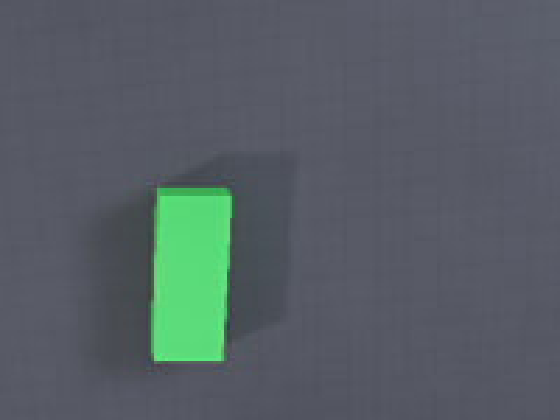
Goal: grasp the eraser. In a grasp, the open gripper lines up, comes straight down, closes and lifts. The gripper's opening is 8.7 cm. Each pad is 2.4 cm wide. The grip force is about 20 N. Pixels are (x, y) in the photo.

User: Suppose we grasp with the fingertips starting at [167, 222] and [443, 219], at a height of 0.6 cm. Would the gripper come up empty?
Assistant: Yes.
